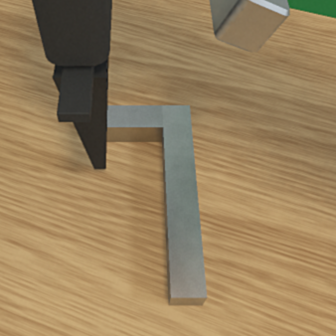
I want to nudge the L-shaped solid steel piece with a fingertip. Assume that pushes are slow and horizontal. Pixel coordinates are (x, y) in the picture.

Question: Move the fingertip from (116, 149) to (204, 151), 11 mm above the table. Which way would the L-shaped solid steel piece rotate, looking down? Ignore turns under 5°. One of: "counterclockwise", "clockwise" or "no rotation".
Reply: clockwise
